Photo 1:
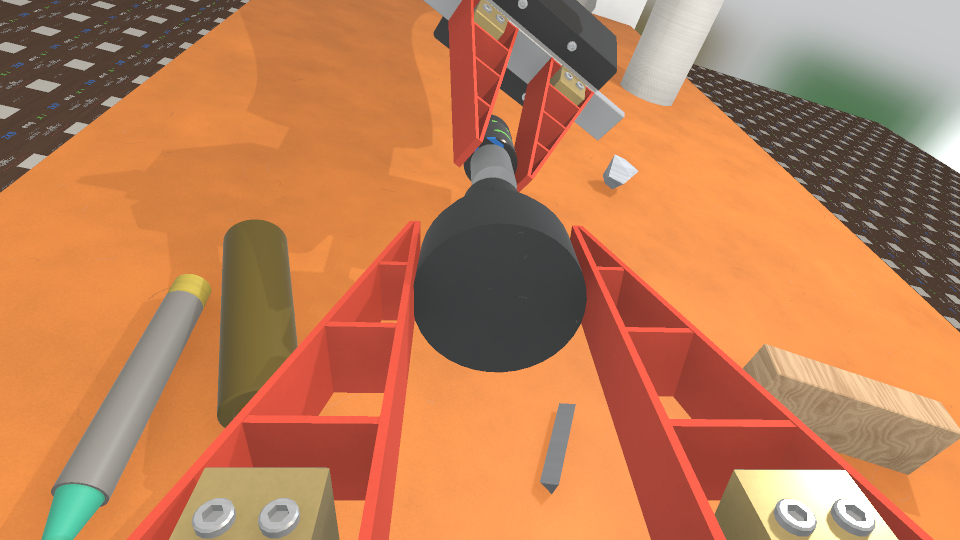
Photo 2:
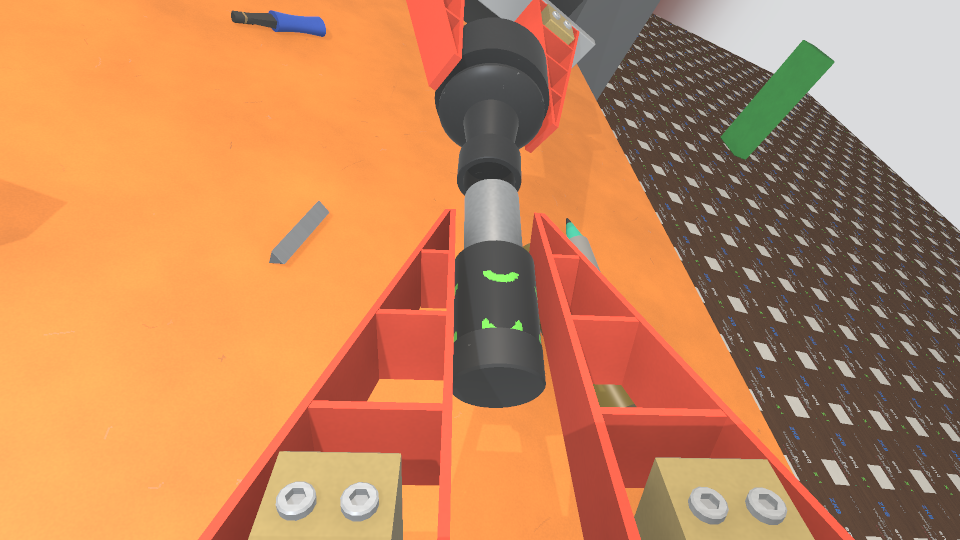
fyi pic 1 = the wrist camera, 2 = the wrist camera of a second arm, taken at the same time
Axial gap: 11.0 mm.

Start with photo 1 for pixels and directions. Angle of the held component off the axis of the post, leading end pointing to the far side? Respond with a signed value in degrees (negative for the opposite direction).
2
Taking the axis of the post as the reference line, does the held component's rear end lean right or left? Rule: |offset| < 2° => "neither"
neither
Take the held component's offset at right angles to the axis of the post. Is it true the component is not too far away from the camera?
No
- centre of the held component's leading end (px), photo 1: (492,205)
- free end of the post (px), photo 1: (494,187)
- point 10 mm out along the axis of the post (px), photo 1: (495,197)
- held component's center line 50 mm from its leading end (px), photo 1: (496,271)
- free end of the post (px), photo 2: (491,199)
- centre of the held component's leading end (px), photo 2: (489,182)
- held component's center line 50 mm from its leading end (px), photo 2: (492,94)
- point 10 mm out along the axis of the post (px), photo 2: (491,177)
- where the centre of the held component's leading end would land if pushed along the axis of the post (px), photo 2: (489,205)
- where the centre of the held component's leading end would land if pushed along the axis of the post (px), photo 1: (490,194)
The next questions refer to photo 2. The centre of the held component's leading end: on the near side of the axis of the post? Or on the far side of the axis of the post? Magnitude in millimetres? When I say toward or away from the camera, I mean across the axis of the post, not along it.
far side, 2.9 mm
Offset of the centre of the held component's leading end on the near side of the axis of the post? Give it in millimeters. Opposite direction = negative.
-2.9
